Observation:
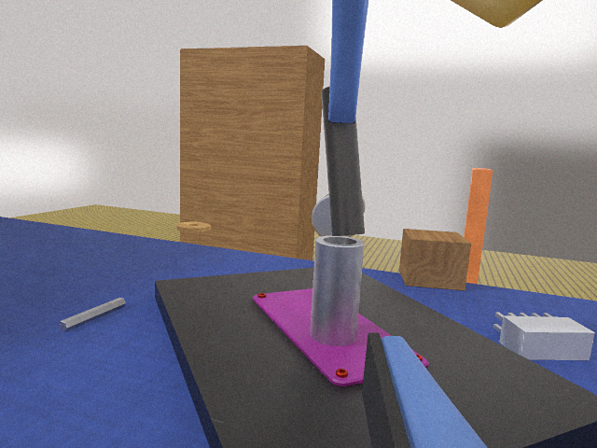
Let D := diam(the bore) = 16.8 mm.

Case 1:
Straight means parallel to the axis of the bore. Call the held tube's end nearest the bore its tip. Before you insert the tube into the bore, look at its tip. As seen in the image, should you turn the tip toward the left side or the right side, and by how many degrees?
The left side, 8 degrees

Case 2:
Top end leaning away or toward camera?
away

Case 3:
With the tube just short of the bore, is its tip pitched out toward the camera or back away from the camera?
Out toward the camera

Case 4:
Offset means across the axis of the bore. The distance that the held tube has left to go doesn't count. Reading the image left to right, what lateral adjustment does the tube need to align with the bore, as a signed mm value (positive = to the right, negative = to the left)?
-4.0 mm

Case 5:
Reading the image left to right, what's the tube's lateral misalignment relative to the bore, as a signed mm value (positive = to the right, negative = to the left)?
+4.0 mm

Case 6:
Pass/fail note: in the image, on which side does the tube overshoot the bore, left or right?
Right
